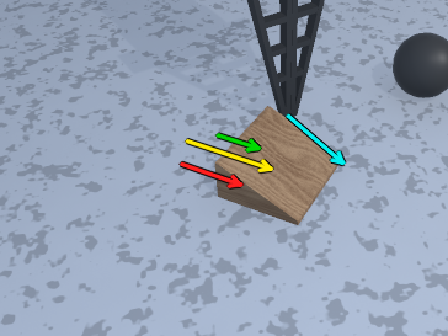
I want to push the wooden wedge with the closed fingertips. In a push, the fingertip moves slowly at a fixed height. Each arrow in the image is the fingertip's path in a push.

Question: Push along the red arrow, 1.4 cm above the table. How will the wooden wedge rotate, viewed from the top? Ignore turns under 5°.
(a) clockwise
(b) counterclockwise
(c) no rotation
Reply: b
